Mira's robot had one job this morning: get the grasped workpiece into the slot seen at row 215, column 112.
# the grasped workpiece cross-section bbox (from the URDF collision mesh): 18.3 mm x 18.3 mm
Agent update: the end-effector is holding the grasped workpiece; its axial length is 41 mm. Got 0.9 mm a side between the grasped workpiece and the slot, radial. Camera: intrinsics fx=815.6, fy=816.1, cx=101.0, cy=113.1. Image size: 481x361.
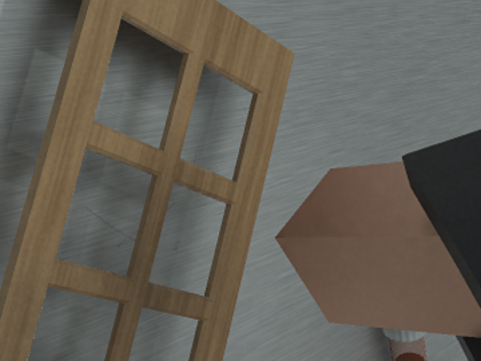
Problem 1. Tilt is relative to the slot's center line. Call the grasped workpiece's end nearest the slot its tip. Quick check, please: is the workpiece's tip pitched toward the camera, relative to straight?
No
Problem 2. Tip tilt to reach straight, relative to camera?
12.2° toward the camera.
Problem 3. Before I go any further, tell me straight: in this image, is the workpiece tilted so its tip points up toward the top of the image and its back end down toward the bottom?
No
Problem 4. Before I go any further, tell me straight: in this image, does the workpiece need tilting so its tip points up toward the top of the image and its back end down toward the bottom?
Yes
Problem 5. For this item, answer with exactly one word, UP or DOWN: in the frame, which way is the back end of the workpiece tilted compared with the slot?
UP
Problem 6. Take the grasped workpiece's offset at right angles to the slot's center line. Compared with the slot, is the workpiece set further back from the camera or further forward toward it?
Further back
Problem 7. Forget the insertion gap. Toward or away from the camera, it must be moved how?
Toward the camera
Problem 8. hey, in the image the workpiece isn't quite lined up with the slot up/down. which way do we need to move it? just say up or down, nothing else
down
